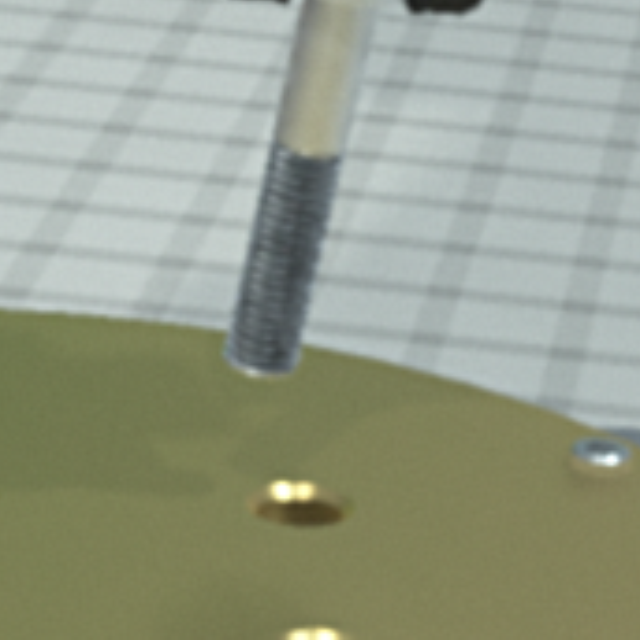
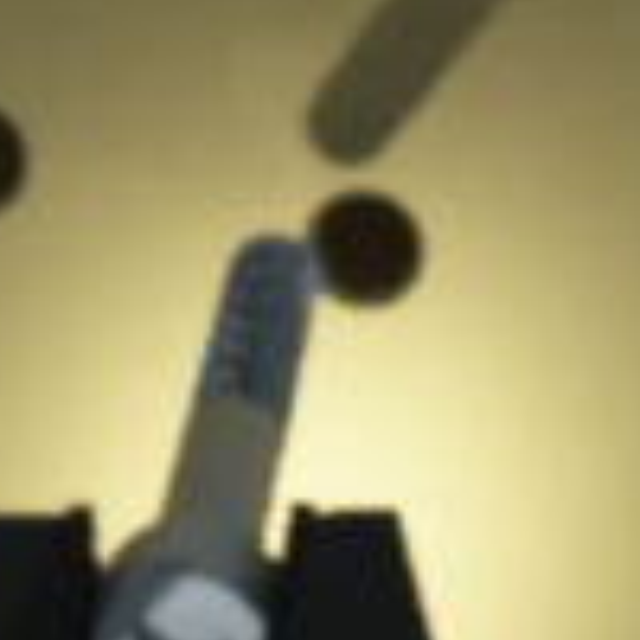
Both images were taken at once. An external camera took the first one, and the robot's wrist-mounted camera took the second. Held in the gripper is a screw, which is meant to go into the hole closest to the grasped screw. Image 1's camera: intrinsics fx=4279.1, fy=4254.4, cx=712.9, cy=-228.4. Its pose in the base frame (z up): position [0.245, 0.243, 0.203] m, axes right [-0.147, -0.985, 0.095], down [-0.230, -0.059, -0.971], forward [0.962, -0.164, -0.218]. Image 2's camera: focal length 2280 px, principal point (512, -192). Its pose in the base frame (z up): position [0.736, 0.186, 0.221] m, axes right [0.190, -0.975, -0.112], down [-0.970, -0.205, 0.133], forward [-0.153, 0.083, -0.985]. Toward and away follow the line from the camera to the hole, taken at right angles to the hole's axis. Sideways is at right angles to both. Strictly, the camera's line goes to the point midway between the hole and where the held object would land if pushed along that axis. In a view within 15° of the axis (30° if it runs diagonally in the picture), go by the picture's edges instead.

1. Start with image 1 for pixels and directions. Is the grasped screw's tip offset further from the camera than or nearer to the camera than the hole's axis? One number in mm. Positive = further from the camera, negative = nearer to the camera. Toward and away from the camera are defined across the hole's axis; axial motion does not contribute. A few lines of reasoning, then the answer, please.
Image 1: tip at (259, 360), hole at (300, 505)
Image 2: tip at (274, 273), hole at (363, 250)
Let g be the gap along the axis, d the offset away from image 1's camera, and s the offset to the right in image 1
s ≈ -5.4 mm
In image 1 it looks 14.6 mm out along the axis: 0.92 g + 0.39 d = 14.6
In image 2 it looks 5.1 mm out along the axis: 0.36 g - 0.91 d - 0.2 s = 5.1
Solving: g = 15.2 mm, d = 1.6 mm
Answer: 1.6

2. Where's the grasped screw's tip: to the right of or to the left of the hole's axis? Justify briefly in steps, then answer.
Tip at (259, 360), hole at (300, 505)
Gap along the axis ≈ 15.2 mm
Pushed straight in, it lands at (249, 496)
Its miss has a component of 51.7 px to the left
Scale that way ≈ 9.6 px/mm
Offset = 51.7 / 9.6 = 5.4 mm
Answer: Left

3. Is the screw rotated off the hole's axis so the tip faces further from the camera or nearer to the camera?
Further

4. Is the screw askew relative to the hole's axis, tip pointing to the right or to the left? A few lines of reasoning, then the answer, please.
Tip at (259, 360)
30 mm back along its center line: (317, 104)
If it were straight, that would be at (280, 86)
The difference has a component of 38.5 px to the right
At about 9.83 px/mm, that's 38.5 / 9.83 = 3.9 mm
Its back end leans asin(3.9 / 30) = 7° that way, so its tip points to the left
Answer: Left
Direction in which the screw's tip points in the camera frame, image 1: [-0.23, 0.92, 0.32]
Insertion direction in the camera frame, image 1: [-0.09, 0.97, 0.22]
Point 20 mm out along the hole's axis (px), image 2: (320, 330)
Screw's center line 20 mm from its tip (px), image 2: (243, 401)
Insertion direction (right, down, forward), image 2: [0.11, -0.13, 0.98]
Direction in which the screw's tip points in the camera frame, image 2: [0.02, -0.28, 0.96]
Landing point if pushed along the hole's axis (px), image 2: (310, 216)

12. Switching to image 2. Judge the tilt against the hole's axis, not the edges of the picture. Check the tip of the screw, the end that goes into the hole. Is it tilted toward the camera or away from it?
Toward the camera

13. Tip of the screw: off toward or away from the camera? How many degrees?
Toward, 5°
